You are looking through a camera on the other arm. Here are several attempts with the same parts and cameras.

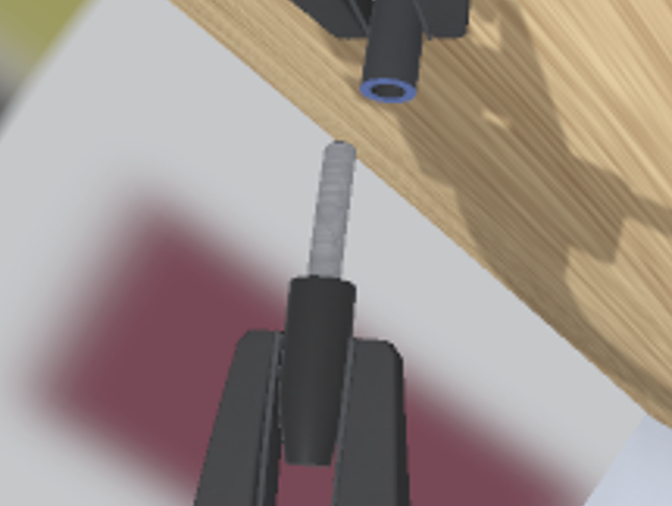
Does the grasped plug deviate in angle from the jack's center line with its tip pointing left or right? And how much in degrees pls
1° right
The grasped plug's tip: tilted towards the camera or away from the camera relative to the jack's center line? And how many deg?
6° away
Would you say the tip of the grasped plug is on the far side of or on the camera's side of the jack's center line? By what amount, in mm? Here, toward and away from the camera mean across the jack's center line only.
1.9 mm to the camera's side
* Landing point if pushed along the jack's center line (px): (350, 80)

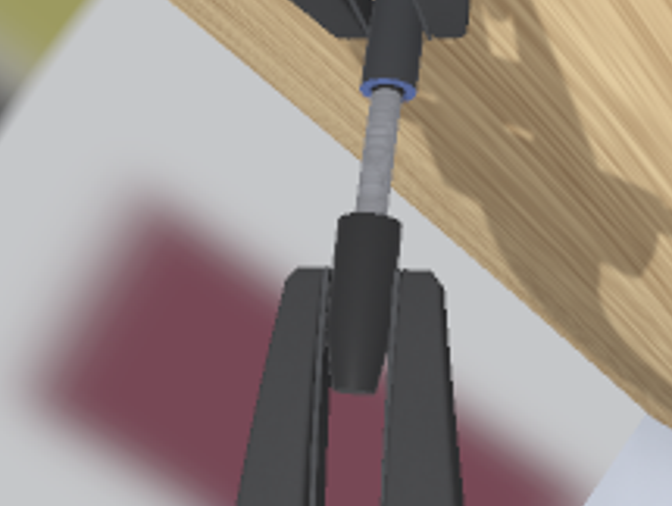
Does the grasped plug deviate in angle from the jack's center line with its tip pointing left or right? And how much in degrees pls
1° right
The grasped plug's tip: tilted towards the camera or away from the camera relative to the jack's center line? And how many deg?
3° away
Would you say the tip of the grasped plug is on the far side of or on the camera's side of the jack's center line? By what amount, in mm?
0.1 mm to the far side
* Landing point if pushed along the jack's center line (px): (387, 91)

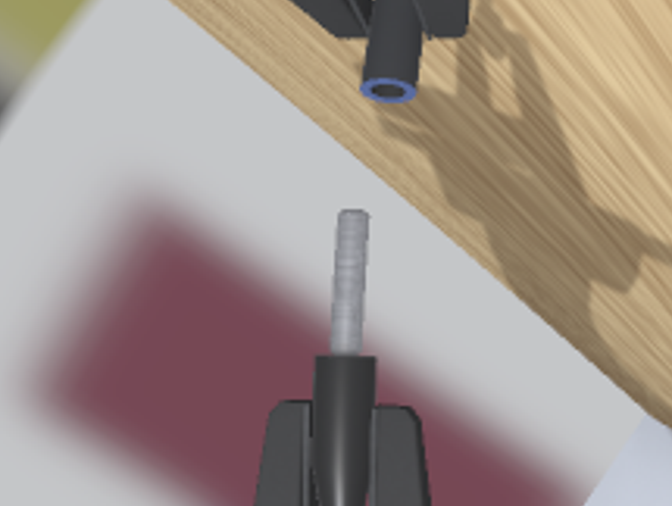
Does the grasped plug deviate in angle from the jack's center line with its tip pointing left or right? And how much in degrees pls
2° left
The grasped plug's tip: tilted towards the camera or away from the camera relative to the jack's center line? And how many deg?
8° towards
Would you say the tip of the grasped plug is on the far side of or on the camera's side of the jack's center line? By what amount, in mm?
0.7 mm to the far side
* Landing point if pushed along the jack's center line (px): (369, 91)

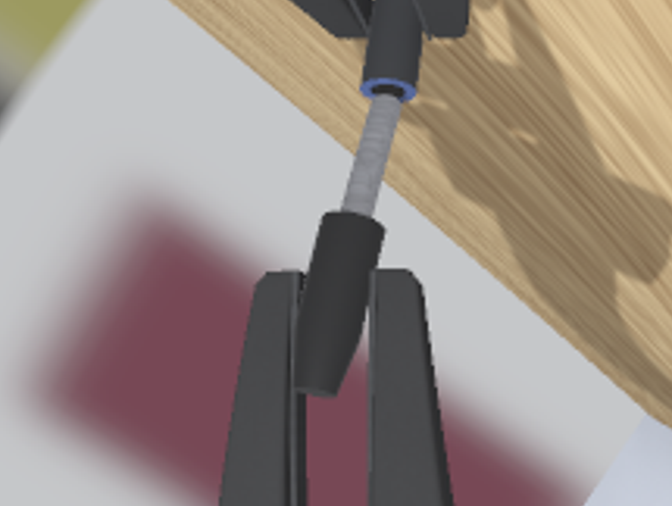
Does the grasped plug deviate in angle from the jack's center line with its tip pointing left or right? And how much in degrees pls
8° right
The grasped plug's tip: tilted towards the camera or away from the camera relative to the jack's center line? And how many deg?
7° away
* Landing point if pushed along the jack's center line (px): (389, 91)

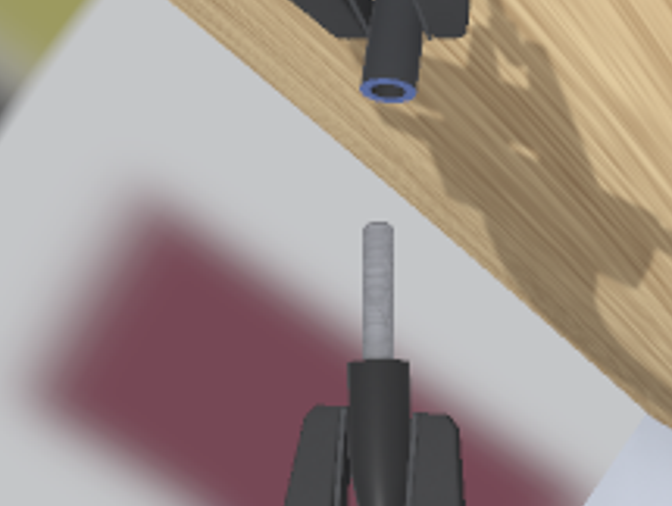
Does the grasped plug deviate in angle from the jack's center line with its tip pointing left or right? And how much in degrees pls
5° left
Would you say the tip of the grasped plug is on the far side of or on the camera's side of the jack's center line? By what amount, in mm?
5.2 mm to the far side
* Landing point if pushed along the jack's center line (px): (392, 107)

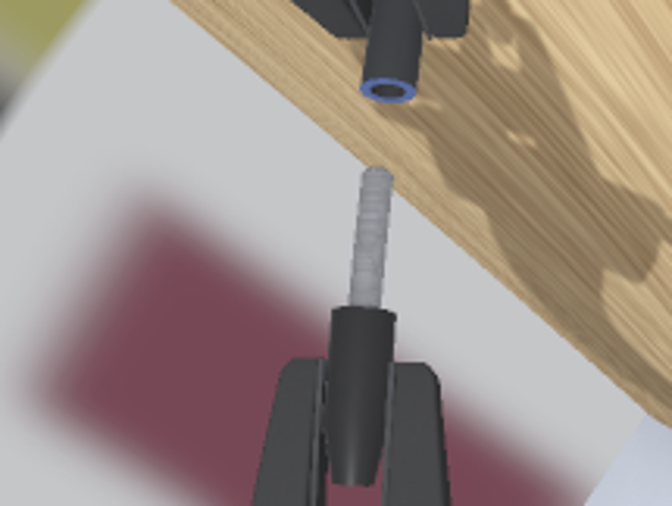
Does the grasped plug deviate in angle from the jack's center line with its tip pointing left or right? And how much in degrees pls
0°
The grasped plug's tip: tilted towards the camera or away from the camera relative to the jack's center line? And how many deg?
0°
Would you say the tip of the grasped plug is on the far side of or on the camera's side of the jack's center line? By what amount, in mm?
0.0 mm
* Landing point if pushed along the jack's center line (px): (388, 91)

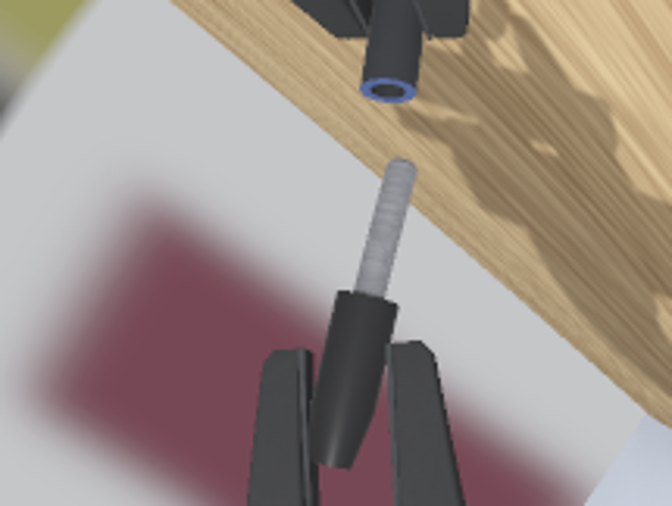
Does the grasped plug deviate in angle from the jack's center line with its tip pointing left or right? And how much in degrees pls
9° right
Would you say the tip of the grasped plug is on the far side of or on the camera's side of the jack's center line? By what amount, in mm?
0.8 mm to the far side
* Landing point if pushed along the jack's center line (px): (411, 95)

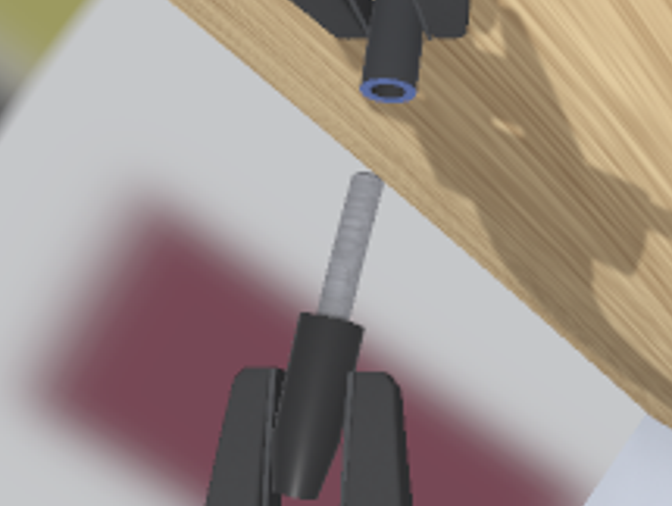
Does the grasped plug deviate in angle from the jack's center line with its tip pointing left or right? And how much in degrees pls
8° right
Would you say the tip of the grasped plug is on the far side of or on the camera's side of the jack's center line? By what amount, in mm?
3.2 mm to the camera's side
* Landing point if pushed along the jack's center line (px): (381, 79)
